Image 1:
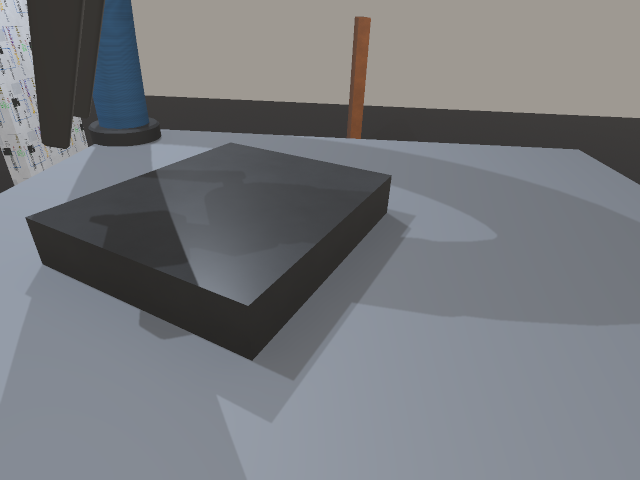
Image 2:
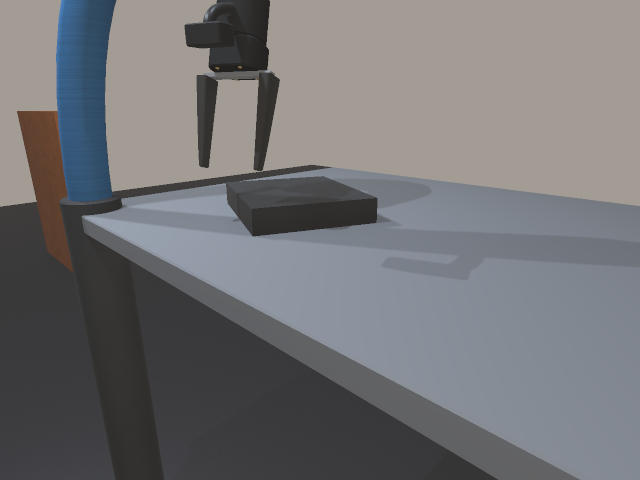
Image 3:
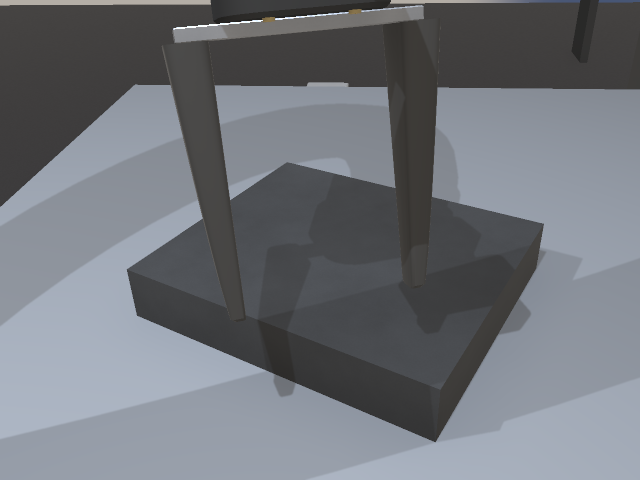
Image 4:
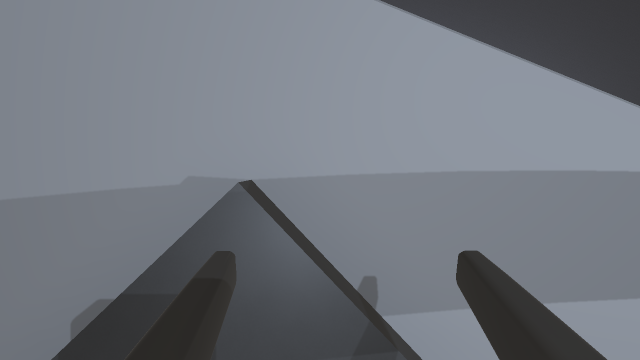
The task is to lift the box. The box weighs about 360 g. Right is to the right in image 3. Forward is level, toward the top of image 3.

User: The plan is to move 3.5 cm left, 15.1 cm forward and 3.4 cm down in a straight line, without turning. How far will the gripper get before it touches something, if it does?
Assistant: All the way
